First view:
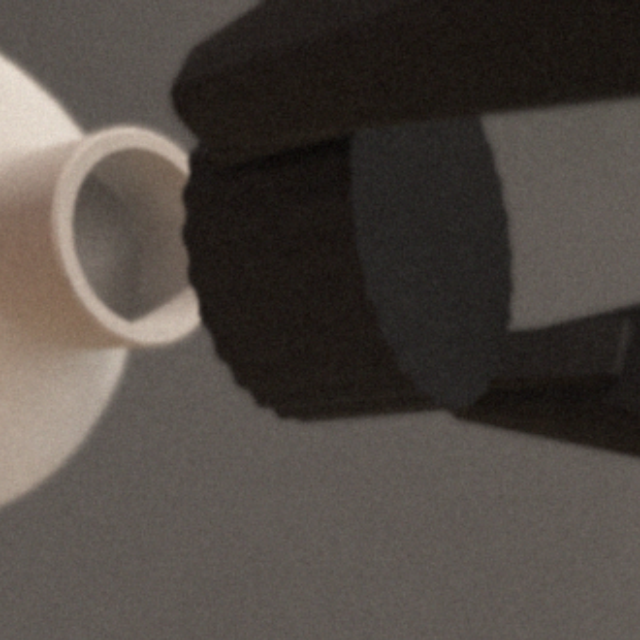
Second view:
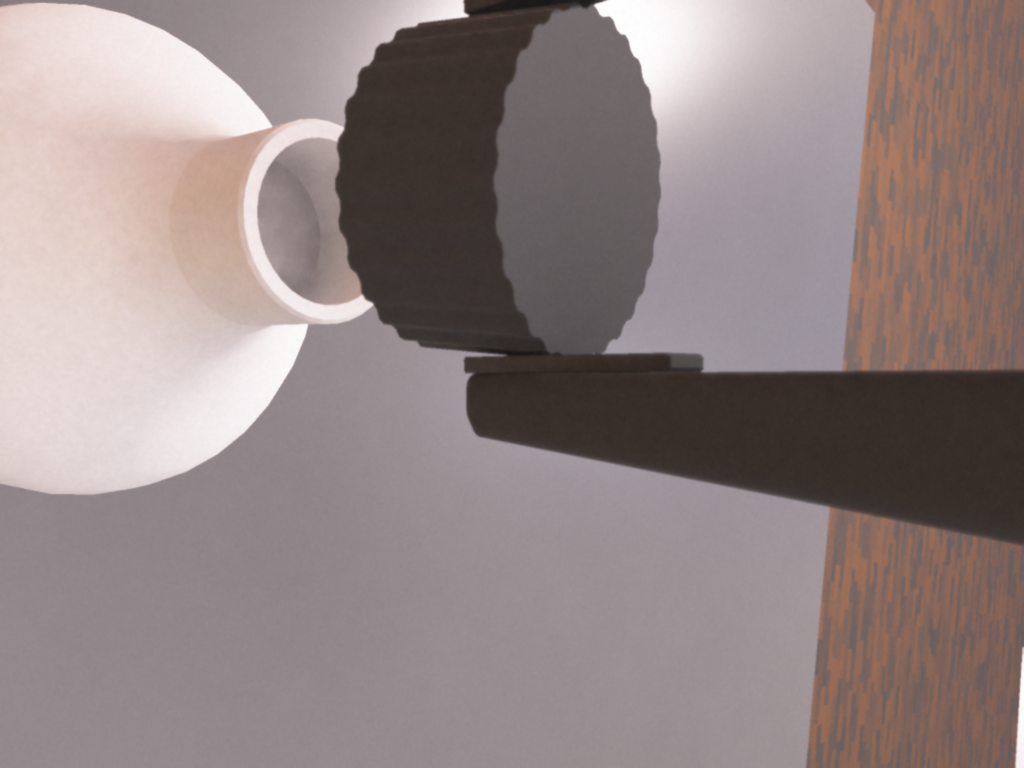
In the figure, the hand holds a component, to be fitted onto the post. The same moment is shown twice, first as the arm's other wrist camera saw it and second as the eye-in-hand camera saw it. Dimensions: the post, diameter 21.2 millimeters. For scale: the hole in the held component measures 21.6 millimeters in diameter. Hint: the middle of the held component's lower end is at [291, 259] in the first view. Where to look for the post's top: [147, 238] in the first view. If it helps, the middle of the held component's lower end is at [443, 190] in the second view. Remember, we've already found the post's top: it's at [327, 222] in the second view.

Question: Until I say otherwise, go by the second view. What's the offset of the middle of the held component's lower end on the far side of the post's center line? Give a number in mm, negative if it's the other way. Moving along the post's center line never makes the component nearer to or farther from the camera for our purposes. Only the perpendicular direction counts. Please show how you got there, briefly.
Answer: The second view: leading end at [443, 190], post at [327, 222]
The first view: leading end at [291, 259], post at [147, 238]
Let g be the gap along the axis, d the offset away from the second view's camera, and s the offset downward in the second view
s ≈ -1.3 mm
In the second view it looks 10.1 mm out along the axis: 0.63 g + 0.78 d + 0.01 s = 10.1
In the first view it looks 3.4 mm across the axis (down is positive): -0.84 d + 0.54 s = 3.4
Solving: g = 22.1 mm, d = -4.9 mm
So: -4.9
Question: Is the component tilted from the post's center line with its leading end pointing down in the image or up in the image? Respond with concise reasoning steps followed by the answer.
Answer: Leading end at [443, 190]
10 mm back along its center line: [545, 189]
If it were straight, that would be at [534, 176]
The difference has a component of 14.4 px down in the image
At about 12.92 px/mm, that's 14.4 / 12.92 = 1.1 mm
Its back end leans asin(1.1 / 10) = 6° that way, so its leading end points up in the image
So: up
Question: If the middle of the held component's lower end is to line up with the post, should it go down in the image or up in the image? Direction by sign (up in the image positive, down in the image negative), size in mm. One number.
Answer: -1.3
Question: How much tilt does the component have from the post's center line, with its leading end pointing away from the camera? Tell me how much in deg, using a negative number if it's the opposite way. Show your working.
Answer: If it were straight, the component would be seen about 46° from end-on
It's seen about 54° from end-on
Its back end leans 54 - 46 = 8° farther from the camera, so its leading end points closer to the camera
So: -8
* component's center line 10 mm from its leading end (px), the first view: [397, 239]
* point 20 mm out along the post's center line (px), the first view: [296, 215]
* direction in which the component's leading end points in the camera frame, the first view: [-0.85, 0.05, 0.52]
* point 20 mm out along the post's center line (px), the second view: [467, 202]
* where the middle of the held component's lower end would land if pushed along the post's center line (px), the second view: [287, 215]
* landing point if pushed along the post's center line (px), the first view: [124, 279]
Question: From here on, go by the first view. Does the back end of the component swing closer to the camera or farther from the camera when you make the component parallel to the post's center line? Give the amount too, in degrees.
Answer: 9° closer
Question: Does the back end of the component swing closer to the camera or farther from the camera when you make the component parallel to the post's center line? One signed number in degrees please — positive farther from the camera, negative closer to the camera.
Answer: -9
